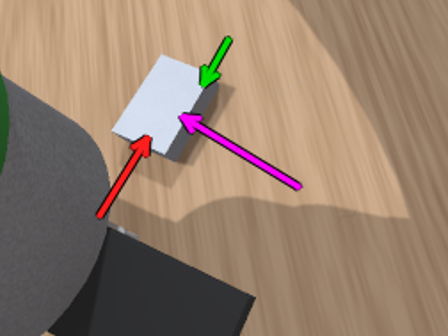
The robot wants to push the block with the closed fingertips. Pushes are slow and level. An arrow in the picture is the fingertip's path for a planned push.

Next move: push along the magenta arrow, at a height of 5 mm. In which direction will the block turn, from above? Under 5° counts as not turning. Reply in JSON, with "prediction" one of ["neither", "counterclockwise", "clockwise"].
{"prediction": "neither"}
